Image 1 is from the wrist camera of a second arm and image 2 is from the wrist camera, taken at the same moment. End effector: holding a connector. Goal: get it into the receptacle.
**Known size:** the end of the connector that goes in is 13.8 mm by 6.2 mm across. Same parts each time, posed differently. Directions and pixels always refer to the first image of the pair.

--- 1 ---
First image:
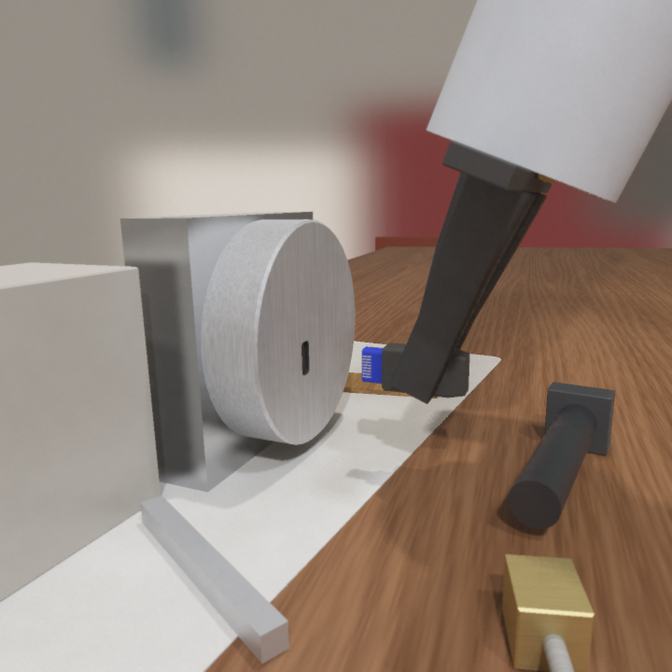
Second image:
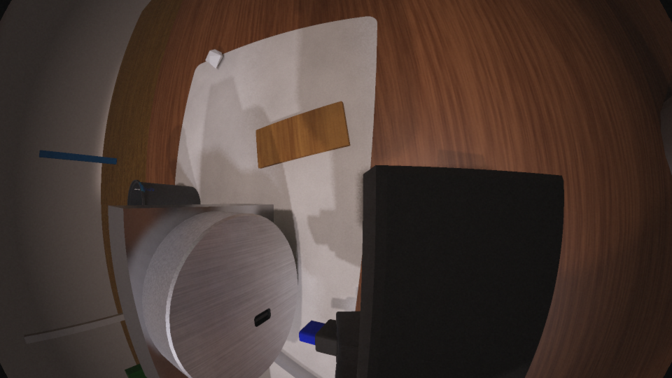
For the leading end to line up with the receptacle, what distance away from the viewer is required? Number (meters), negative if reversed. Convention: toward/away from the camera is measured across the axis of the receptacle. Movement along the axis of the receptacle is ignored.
0.0000

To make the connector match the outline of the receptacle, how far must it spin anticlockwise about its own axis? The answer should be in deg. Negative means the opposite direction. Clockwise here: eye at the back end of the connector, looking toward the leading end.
0

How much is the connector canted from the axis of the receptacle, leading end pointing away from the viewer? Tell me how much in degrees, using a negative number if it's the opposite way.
0

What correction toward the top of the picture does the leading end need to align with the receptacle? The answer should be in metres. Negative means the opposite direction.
0.0000

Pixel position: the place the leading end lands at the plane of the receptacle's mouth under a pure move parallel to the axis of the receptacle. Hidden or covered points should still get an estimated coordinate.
[305, 358]

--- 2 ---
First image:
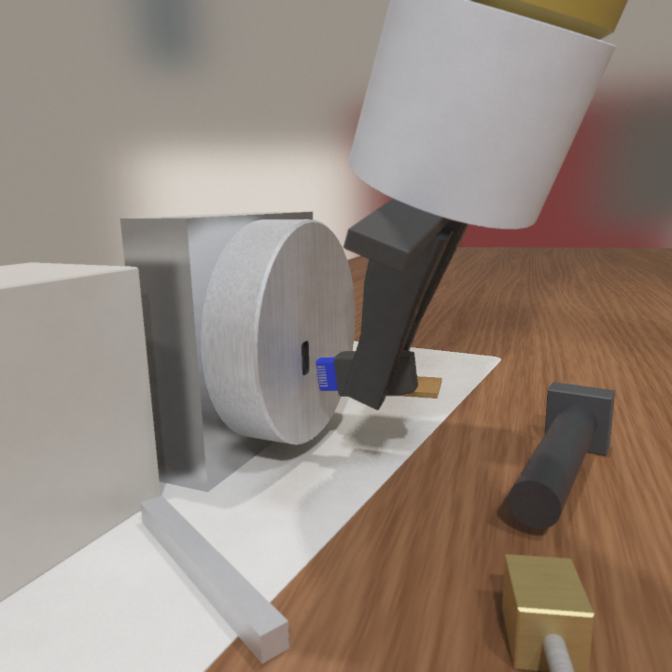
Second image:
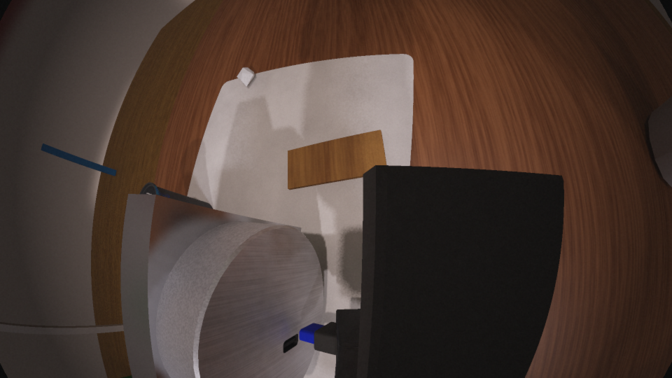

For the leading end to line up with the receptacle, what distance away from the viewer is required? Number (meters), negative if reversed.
-0.0073

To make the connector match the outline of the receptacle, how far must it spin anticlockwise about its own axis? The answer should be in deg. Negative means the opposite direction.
-1

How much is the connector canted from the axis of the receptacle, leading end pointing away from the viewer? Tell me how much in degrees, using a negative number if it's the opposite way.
-1

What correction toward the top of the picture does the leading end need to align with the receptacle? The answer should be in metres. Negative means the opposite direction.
0.0061

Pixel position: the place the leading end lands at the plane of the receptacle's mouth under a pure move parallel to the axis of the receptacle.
[311, 373]

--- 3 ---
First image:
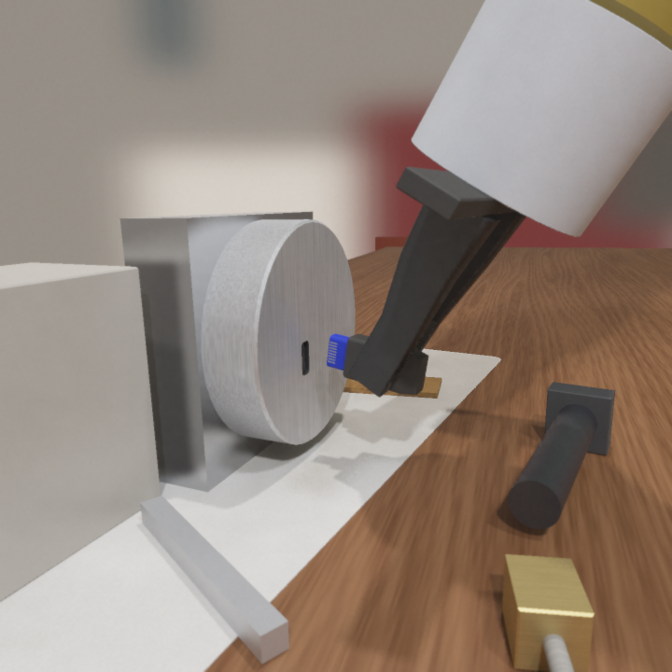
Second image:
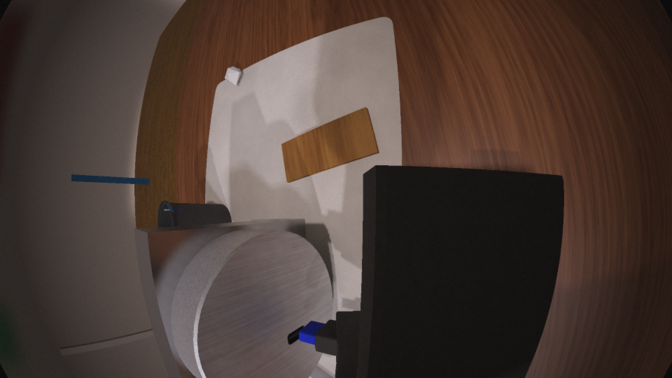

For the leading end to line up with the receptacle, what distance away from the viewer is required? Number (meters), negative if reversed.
-0.0058

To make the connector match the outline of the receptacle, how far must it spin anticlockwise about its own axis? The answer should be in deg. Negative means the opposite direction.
1

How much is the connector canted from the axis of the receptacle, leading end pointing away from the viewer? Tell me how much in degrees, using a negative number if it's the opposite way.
1

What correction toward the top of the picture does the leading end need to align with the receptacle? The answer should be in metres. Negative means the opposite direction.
-0.0045

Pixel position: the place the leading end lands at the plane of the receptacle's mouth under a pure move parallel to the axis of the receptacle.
[312, 348]

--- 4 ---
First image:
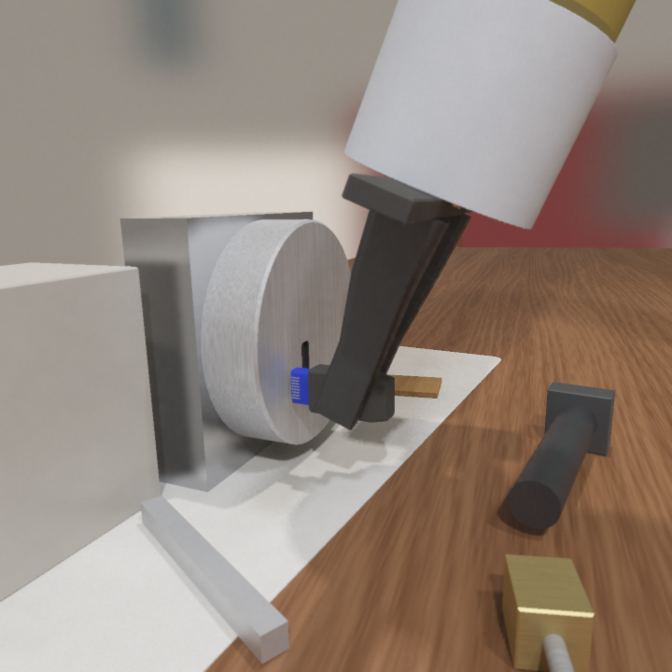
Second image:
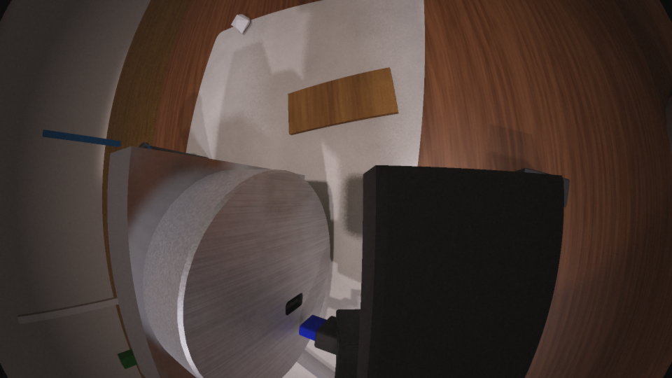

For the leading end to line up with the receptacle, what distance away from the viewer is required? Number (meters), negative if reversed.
0.0111

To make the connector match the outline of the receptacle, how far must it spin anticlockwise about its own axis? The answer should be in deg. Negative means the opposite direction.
0

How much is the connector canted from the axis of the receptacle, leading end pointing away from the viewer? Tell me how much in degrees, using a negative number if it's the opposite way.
4

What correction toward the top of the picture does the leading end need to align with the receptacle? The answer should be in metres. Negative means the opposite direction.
0.0113

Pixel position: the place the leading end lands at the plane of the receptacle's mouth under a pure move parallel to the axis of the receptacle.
[290, 384]

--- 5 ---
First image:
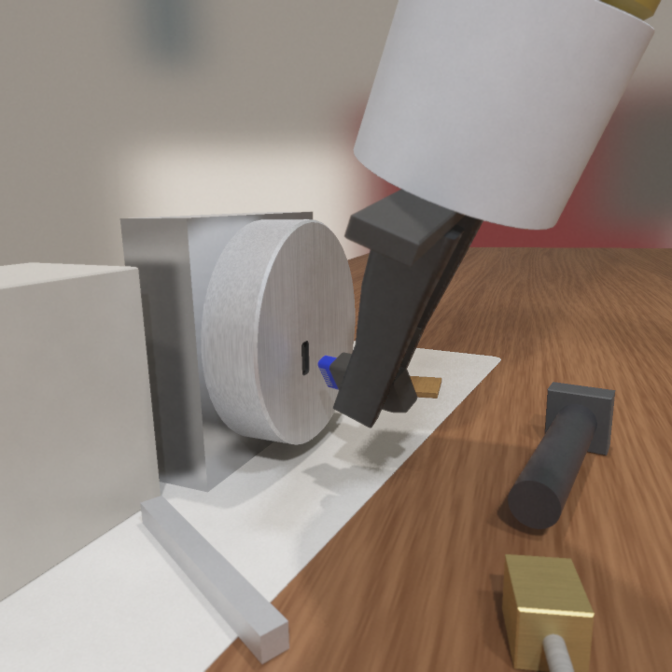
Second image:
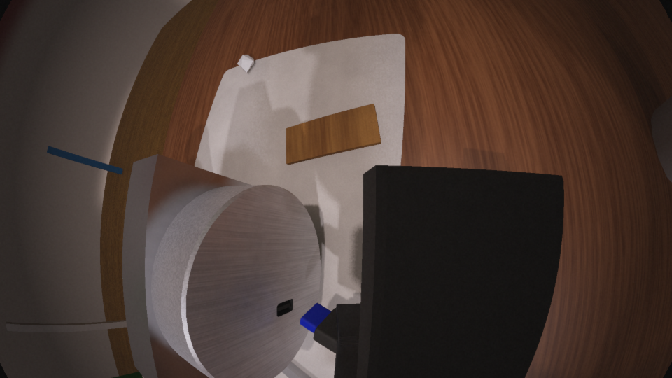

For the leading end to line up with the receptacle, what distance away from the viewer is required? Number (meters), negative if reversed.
0.0002

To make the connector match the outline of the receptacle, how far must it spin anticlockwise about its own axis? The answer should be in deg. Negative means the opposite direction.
-27

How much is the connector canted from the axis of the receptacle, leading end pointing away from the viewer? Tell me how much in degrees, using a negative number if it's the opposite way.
21

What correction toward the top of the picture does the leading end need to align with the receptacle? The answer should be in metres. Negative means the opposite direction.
0.0045

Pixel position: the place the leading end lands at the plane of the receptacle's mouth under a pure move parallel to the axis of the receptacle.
[304, 368]

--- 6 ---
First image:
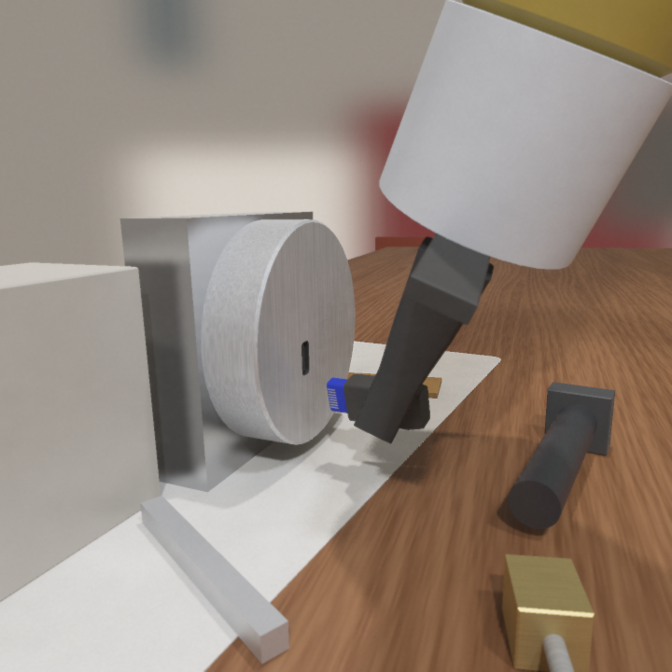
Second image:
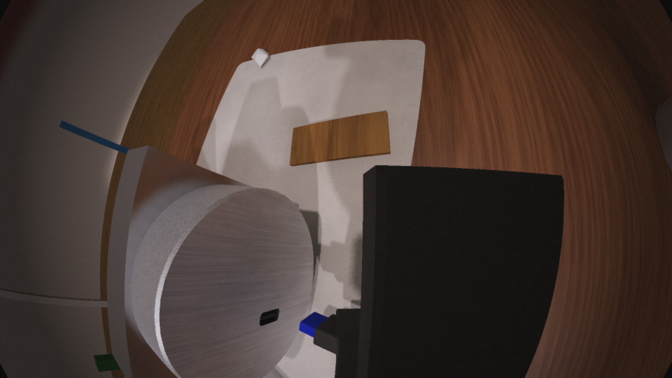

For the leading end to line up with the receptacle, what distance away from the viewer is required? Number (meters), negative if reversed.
-0.0036

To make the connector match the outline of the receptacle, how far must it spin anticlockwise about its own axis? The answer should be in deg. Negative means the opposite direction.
-12

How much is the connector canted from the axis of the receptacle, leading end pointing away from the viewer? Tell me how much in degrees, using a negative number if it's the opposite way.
6

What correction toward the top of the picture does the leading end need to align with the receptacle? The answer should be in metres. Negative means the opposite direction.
0.0136

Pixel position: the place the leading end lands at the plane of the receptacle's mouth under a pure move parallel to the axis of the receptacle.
[305, 390]
